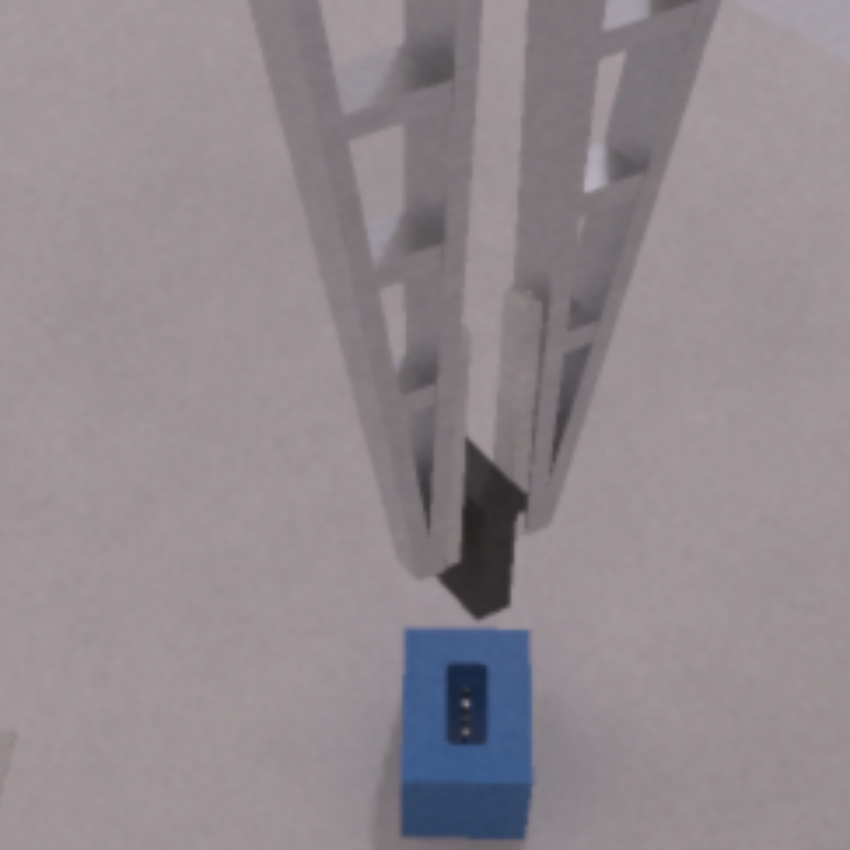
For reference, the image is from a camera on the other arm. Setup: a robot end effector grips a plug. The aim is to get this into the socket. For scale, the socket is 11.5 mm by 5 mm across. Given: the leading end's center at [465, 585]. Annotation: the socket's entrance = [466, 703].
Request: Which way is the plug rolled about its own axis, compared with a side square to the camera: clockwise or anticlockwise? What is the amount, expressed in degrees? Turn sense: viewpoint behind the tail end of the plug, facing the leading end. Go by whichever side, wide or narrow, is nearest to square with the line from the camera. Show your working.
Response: Across its leading end, its midline runs from [448, 593] to [483, 578]
Square to the camera, that would run from [445, 584] to [486, 586]
So it's rolled about 36° anticlockwise
Answer: anticlockwise, 36 degrees

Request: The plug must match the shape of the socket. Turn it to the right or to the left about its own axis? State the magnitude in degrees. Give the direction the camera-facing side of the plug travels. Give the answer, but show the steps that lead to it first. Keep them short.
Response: Across its leading end, its midline runs from [448, 593] to [483, 578]
Matched to the socket, that would run from [445, 585] to [486, 586]
So it's rolled about 33° to the right
Answer: left, 33 degrees

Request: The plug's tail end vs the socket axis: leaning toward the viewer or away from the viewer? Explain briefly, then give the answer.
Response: If it were straight, the plug would be seen about 37° from end-on
It's seen about 47° from end-on
Its tail end leans 47 - 37 = 10° away from the viewer, so its leading end points toward the viewer
Answer: away

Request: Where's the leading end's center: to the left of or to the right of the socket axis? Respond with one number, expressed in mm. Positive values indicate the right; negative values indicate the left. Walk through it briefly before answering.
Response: Leading end at [465, 585], socket at [466, 703]
Gap along the axis ≈ 20.5 mm
Pushed straight in, it lands at [459, 689]
Its miss has a component of 7.9 px to the left
Scale that way ≈ 8.41 px/mm
Offset = 7.9 / 8.41 = 0.9 mm
Answer: -0.9

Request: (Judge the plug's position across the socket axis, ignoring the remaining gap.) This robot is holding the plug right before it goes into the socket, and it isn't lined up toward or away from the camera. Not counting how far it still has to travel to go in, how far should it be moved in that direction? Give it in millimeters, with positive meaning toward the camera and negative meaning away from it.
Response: +1.9 mm

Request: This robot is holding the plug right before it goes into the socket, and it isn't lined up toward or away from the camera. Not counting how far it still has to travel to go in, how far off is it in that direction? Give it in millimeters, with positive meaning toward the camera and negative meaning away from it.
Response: -1.9 mm

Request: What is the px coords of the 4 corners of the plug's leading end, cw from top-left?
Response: [421, 563], [455, 549], [511, 608], [476, 623]

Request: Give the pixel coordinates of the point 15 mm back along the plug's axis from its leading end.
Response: [471, 478]

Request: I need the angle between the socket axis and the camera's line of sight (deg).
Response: 33 degrees

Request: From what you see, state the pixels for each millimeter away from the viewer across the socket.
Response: 7.1

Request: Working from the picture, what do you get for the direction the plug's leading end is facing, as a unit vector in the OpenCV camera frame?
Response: [0.01, 0.64, 0.77]

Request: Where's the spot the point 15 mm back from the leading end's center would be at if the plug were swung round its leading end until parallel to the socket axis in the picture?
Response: [471, 497]
